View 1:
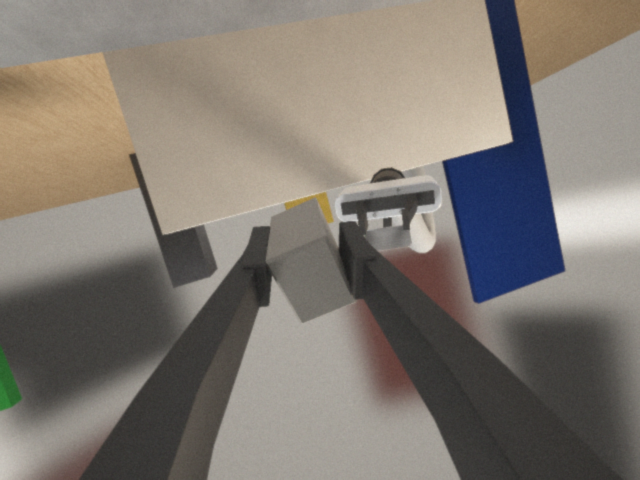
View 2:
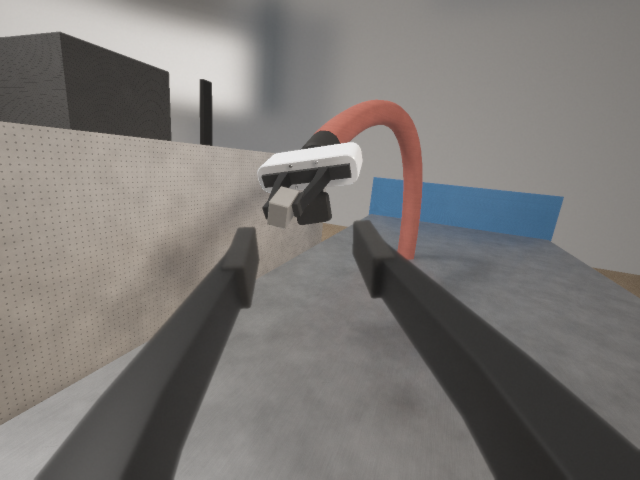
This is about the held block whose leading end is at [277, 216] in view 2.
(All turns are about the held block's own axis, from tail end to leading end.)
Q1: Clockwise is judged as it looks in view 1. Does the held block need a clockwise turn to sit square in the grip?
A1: yes

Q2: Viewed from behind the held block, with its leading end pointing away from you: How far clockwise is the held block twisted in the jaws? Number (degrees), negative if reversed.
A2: -21.6
